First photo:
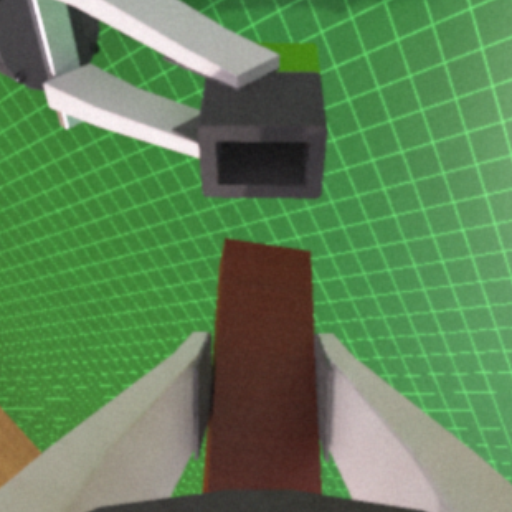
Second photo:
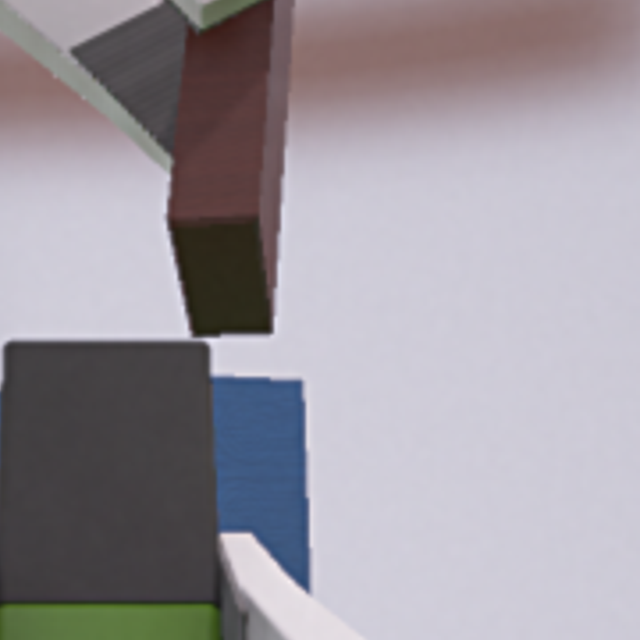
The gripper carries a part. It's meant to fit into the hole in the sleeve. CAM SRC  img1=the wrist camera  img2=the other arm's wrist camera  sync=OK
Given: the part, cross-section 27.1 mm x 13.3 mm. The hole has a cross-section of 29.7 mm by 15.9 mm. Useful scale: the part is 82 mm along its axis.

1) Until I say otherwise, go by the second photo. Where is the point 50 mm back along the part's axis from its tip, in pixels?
(242, 44)
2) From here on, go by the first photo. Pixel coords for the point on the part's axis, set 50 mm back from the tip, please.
(262, 392)
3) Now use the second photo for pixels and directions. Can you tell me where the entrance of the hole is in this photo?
(106, 425)
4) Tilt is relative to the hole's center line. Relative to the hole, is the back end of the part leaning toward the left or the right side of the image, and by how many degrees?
Toward the right side, 6 degrees
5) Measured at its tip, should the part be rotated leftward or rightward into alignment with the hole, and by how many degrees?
Rightward, 6°
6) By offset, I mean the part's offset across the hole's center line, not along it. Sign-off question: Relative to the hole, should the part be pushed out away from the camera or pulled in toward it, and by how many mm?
In toward the camera, 2.0 mm
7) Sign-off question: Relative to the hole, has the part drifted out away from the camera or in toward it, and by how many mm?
Out away from the camera, 2.0 mm
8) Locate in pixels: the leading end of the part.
(222, 283)
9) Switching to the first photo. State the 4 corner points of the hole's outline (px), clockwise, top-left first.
(215, 141), (309, 142), (306, 185), (217, 184)
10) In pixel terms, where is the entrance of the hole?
(262, 164)
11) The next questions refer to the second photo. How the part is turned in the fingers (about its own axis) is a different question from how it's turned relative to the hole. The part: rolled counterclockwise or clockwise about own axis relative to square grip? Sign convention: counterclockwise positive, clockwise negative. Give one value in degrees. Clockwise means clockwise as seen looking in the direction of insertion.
-11
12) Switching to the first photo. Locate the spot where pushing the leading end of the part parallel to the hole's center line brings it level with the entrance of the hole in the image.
(264, 208)
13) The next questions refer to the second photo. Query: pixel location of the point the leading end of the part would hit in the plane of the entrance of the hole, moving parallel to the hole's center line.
(229, 428)
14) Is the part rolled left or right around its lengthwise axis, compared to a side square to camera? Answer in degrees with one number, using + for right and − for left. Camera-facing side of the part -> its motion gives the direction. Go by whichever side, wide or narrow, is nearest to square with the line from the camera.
-9
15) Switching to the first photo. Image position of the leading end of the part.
(264, 257)
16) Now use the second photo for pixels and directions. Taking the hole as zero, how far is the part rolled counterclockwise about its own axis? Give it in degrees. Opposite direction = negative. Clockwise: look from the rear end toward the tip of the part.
-11
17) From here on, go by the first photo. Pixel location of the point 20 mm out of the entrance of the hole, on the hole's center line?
(261, 200)
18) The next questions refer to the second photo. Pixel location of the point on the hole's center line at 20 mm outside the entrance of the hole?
(106, 310)
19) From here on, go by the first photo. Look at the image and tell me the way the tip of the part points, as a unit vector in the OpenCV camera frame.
[0.01, -0.82, 0.57]
